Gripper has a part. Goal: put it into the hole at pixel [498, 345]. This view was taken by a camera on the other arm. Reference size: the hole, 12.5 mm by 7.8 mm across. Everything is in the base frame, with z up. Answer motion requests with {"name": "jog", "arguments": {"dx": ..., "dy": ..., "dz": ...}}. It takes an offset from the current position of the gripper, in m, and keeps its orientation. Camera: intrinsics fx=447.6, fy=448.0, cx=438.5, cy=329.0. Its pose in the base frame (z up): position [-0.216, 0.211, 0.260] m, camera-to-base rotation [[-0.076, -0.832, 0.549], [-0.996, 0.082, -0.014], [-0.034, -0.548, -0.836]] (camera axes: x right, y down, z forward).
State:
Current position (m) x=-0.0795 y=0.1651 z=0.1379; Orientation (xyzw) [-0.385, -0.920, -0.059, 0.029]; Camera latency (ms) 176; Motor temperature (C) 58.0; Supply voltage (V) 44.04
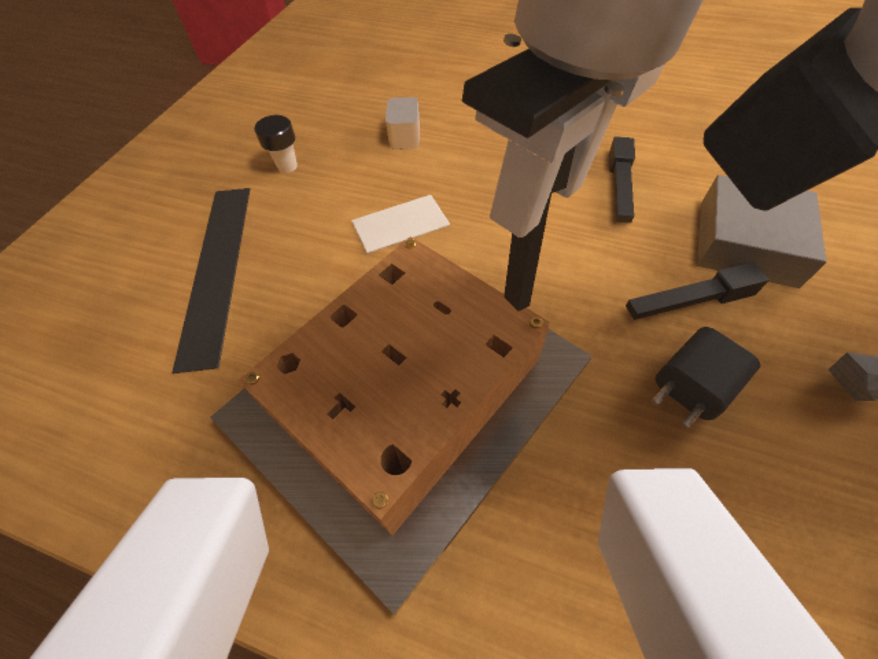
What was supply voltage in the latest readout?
44.04 V
